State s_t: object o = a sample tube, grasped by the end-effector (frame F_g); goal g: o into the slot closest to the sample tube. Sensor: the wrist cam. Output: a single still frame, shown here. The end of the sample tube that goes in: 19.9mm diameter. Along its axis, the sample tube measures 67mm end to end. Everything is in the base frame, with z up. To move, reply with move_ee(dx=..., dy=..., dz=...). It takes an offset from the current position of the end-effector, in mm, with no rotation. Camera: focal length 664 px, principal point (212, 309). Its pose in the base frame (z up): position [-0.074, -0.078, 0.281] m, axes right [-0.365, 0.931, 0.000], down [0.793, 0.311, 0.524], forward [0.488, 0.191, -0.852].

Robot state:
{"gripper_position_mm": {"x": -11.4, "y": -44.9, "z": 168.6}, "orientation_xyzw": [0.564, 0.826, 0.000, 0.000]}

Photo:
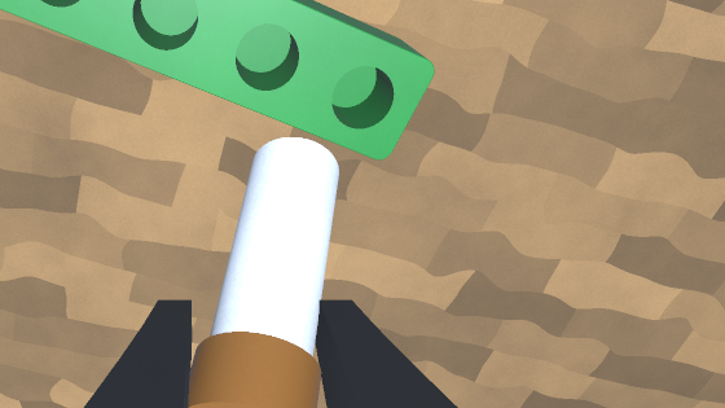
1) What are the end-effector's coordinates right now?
{"x": -11.4, "y": -44.9, "z": 168.6}
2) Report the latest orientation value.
[0.564, 0.826, 0.000, 0.000]
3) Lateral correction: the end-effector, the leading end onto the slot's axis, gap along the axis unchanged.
move_ee(dx=-5.8, dy=-2.7, dz=0.0)
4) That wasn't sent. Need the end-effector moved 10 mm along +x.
move_ee(dx=10.0, dy=0.0, dz=0.0)
